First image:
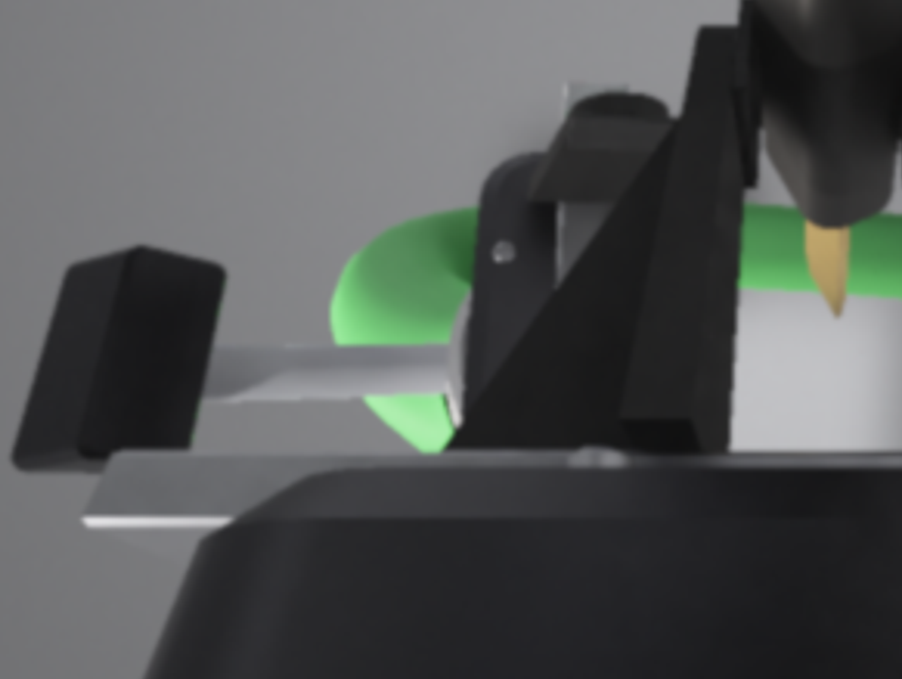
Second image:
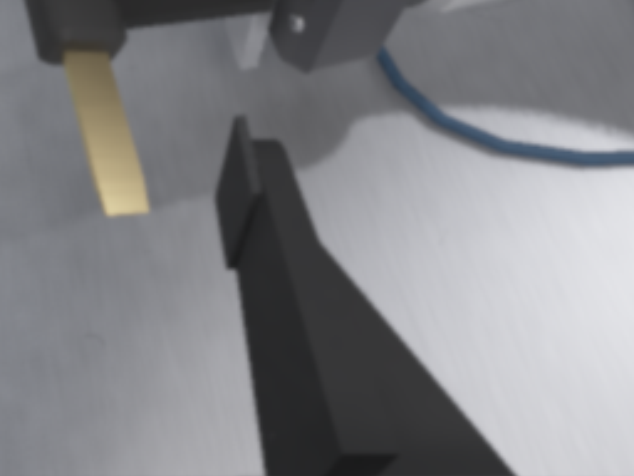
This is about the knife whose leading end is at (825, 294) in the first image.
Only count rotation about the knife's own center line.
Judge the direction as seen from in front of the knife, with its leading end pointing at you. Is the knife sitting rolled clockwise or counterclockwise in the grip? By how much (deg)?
clockwise, 28°

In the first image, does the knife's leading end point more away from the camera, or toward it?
away

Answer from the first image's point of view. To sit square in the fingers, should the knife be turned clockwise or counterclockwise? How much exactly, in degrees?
clockwise, 28°
